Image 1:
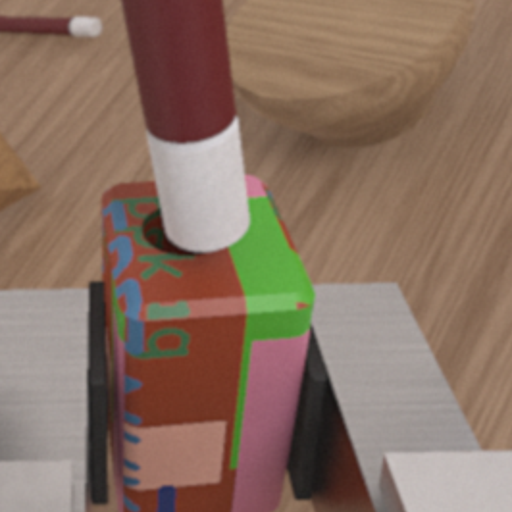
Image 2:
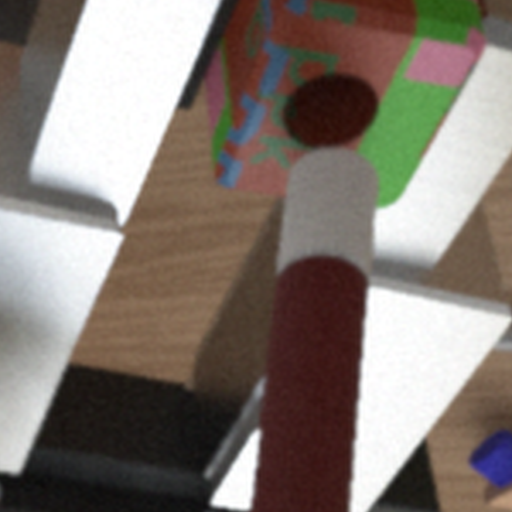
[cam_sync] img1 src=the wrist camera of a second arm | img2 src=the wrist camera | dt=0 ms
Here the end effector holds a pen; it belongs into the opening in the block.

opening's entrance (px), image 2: (330, 111)
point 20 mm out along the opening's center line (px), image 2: (353, 276)
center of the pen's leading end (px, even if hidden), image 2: (334, 175)
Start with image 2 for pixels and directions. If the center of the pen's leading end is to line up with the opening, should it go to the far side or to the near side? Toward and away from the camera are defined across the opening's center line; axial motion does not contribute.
near side
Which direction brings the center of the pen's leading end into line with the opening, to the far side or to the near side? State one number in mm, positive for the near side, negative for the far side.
4.8
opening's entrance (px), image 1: (182, 229)
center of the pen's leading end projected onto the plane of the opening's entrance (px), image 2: (330, 149)
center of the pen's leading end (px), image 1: (208, 229)
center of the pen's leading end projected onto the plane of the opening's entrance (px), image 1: (206, 254)
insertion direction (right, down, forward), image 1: [0.00, 0.84, 0.54]
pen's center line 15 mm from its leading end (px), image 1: (189, 111)
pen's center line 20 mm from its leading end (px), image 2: (317, 335)
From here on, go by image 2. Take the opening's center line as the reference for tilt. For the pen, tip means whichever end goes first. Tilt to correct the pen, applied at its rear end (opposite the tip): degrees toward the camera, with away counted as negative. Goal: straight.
-4°
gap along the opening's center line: 3.3 mm
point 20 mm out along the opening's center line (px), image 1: (191, 69)
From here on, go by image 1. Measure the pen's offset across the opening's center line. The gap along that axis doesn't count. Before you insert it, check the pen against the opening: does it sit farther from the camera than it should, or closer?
Closer
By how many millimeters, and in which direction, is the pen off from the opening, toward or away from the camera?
4.0 mm toward the camera
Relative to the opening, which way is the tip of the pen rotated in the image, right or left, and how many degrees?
Right, 10 degrees
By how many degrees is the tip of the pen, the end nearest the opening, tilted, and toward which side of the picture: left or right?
10° to the right
